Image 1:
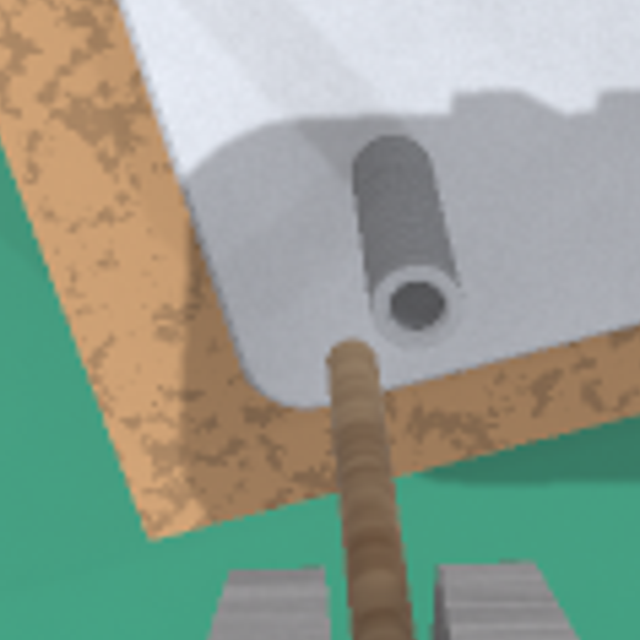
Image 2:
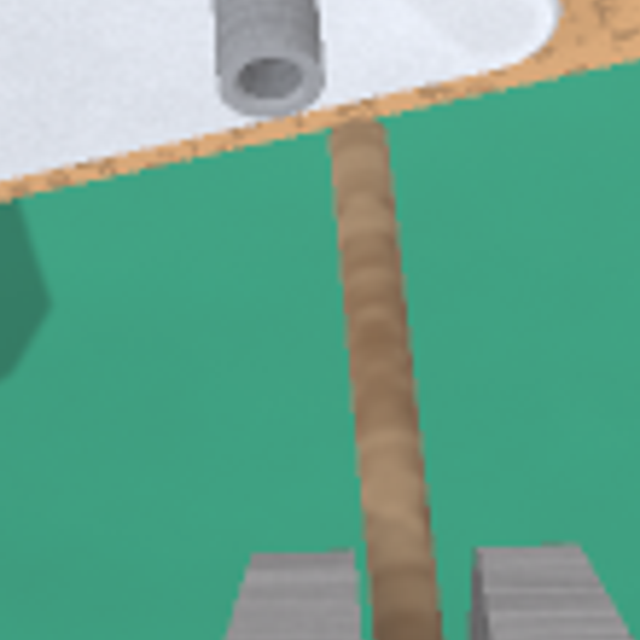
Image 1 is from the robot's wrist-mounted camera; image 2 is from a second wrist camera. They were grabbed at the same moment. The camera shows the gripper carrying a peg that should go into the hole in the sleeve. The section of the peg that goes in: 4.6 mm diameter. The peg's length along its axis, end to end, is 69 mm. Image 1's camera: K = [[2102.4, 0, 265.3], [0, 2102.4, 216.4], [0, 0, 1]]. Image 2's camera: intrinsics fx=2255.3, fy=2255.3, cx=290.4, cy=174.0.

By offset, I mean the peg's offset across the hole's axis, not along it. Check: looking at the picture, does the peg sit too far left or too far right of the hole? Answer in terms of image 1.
Too far left
